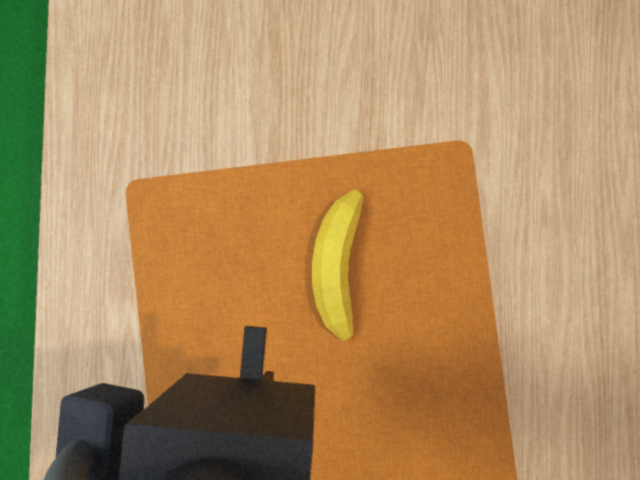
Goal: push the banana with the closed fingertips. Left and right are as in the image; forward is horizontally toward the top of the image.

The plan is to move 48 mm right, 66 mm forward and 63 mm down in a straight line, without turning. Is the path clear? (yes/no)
yes
